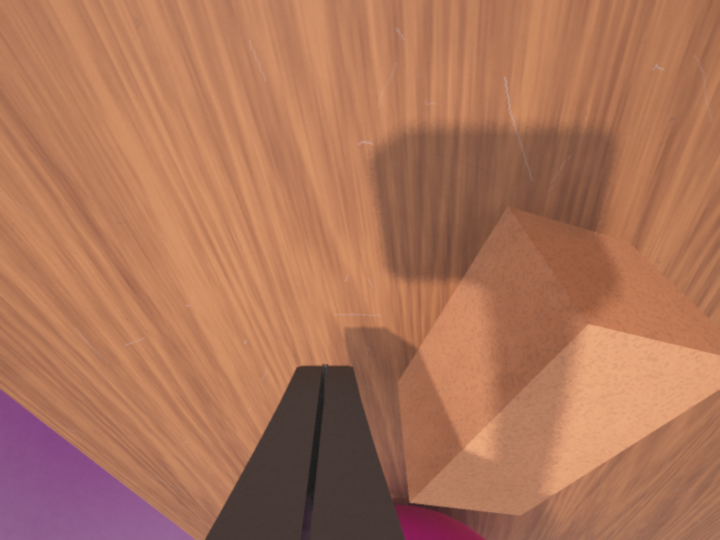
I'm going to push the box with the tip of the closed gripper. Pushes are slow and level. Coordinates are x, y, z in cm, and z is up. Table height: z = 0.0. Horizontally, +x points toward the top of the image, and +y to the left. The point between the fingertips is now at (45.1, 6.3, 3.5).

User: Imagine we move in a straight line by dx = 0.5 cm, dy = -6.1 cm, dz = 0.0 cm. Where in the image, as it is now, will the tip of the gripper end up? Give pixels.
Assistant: (550, 360)

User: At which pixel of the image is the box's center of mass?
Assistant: (514, 376)

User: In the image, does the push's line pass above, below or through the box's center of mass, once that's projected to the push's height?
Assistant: Above it

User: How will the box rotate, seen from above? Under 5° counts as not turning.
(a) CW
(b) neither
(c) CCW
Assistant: a

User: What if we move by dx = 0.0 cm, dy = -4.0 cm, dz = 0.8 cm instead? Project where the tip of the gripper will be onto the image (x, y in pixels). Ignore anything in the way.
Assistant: (477, 398)

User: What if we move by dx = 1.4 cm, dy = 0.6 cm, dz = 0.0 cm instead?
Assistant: (297, 336)

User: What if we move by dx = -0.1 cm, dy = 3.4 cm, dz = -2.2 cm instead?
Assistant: (225, 319)

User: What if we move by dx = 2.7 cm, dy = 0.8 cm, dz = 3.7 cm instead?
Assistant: (248, 466)
